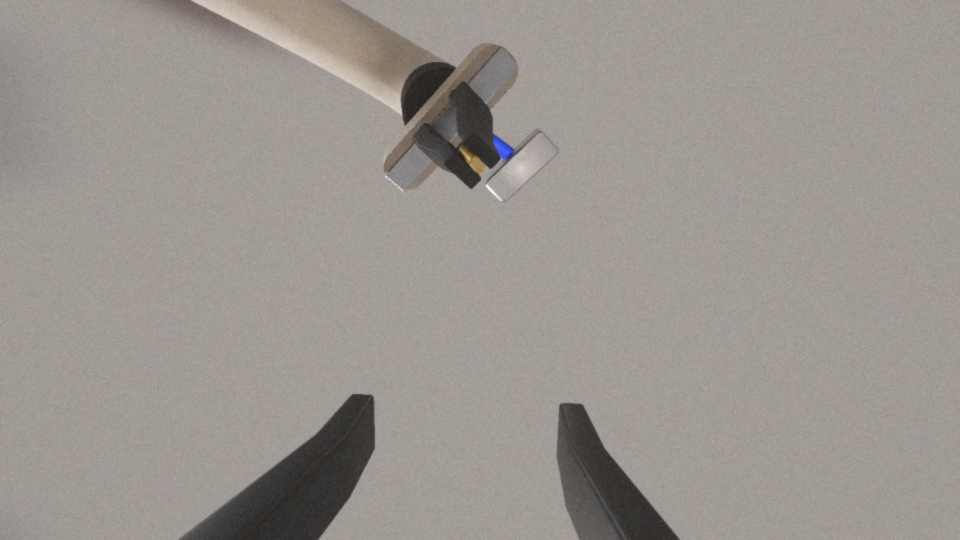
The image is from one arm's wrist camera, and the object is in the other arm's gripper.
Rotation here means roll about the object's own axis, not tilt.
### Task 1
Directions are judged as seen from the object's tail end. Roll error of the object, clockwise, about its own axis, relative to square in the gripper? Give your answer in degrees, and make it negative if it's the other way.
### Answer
-4.9
